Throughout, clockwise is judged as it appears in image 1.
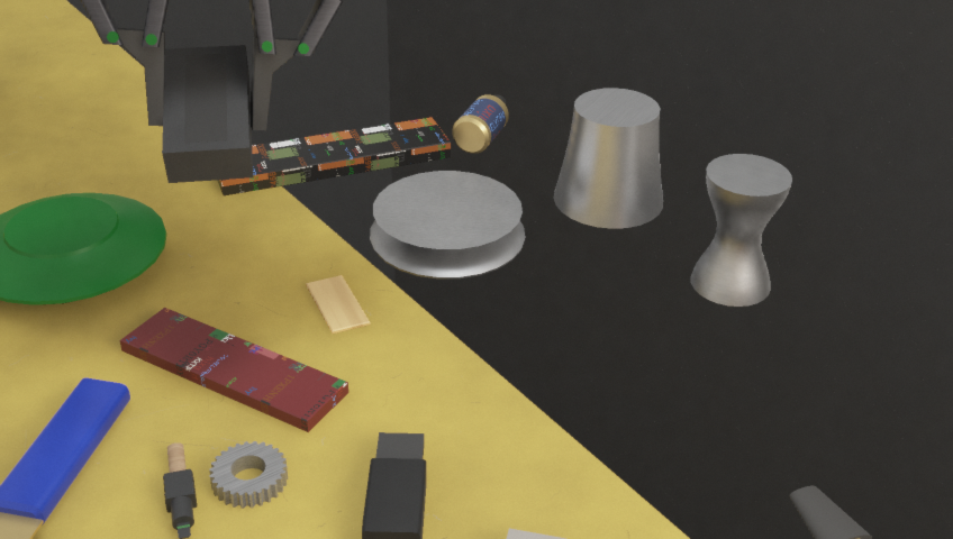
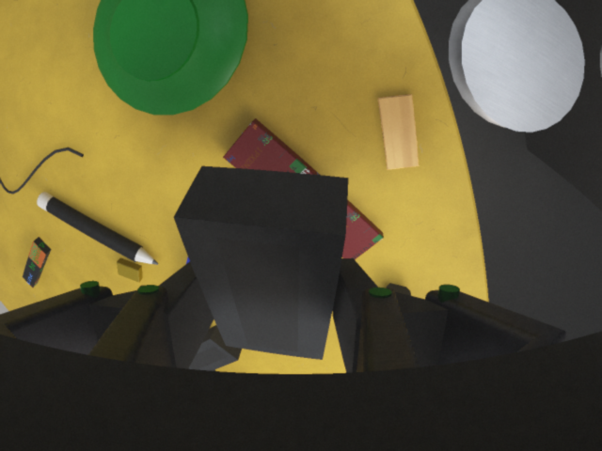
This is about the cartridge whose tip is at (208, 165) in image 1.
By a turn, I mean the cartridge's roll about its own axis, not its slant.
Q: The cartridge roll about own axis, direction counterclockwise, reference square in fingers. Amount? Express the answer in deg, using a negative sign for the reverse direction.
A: +8
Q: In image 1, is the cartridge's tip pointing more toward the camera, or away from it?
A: toward
